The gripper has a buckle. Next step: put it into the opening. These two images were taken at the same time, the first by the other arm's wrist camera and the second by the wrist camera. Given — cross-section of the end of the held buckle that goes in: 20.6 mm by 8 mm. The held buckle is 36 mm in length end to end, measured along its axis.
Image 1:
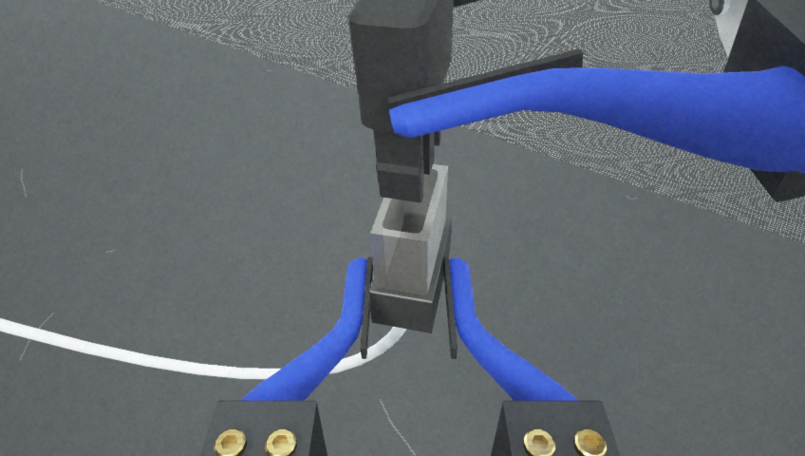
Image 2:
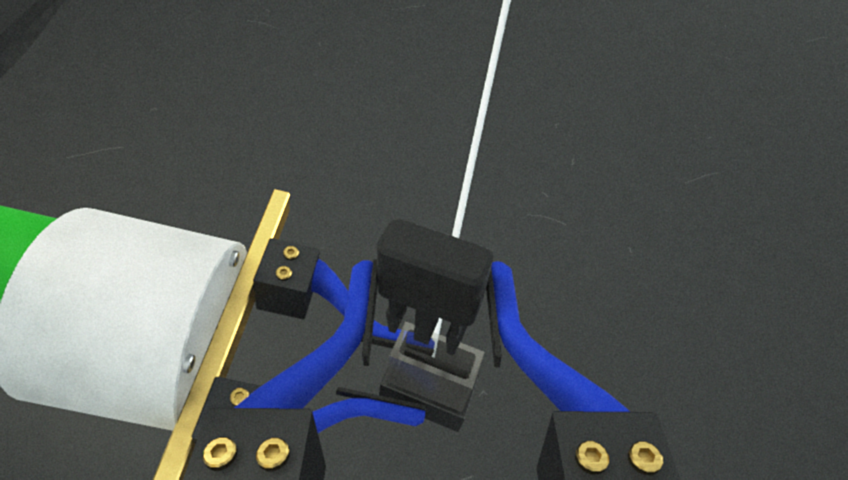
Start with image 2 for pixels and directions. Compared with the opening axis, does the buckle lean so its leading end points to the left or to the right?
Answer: Right
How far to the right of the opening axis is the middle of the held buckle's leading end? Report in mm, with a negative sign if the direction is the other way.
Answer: -4.6
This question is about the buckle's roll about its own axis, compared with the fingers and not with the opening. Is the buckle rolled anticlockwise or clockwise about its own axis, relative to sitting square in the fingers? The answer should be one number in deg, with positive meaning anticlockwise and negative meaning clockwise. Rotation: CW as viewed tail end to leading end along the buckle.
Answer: -21.0
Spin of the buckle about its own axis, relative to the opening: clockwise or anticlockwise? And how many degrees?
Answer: 1.1° clockwise
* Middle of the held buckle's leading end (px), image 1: (411, 166)
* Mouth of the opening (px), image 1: (411, 197)
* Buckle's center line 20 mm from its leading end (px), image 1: (408, 76)
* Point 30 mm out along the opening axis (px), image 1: (409, 71)
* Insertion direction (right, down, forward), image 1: [0.02, 0.69, 0.72]
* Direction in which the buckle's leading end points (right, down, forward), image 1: [0.04, 0.66, 0.75]
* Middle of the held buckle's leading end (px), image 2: (426, 331)
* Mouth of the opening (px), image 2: (437, 353)
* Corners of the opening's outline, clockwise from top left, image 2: (408, 328), (477, 354), (468, 380), (397, 352)
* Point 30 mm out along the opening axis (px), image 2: (453, 298)
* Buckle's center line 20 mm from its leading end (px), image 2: (430, 289)
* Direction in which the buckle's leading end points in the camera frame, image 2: [-0.06, 0.62, 0.78]
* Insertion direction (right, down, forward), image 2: [-0.11, 0.60, 0.79]
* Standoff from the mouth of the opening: 12.3 mm
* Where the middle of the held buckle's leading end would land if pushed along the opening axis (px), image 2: (421, 351)
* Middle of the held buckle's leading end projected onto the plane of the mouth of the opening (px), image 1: (412, 212)
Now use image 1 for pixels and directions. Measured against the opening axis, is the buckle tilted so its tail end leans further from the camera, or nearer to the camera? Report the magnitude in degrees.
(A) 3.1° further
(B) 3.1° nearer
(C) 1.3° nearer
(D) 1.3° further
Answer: B
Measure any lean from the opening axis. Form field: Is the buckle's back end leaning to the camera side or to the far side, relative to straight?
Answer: The back end leans 3.1° to the camera side.
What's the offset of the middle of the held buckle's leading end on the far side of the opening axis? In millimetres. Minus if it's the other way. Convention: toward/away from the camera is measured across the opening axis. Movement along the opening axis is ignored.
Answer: -4.7
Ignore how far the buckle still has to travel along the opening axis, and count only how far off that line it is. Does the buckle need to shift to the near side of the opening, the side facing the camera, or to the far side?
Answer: far
